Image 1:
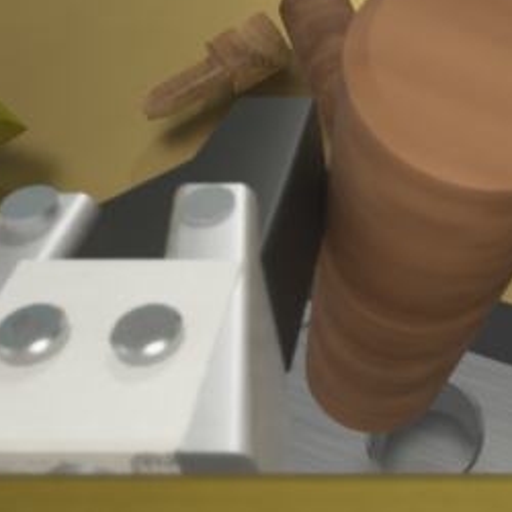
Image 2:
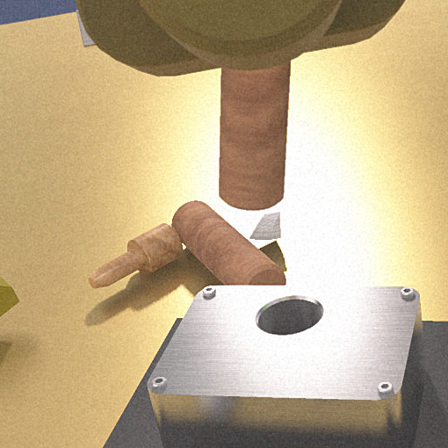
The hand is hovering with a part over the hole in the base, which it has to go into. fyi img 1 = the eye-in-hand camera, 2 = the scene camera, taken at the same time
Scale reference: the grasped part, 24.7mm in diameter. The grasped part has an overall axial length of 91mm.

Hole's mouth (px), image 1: (424, 429)
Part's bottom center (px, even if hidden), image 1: (375, 365)
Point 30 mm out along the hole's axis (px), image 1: (419, 398)
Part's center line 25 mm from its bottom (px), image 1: (392, 316)
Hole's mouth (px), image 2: (289, 314)
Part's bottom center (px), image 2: (251, 199)
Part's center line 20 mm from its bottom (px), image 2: (253, 150)
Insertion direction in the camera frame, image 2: [0.10, 0.88, 0.46]
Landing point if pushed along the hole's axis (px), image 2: (272, 317)
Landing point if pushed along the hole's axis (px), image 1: (394, 430)
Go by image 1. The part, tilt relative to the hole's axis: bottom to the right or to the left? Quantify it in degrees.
Left, 11°
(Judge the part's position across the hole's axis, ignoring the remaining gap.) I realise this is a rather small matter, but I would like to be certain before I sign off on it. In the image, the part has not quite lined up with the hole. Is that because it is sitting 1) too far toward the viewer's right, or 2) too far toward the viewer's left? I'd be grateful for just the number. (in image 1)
2
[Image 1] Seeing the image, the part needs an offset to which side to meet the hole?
The right
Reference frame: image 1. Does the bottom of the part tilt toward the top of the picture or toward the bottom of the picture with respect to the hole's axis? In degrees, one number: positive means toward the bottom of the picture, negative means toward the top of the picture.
+1
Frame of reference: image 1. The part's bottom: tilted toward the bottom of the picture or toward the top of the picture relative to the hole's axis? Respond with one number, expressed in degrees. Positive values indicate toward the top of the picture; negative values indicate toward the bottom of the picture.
-1
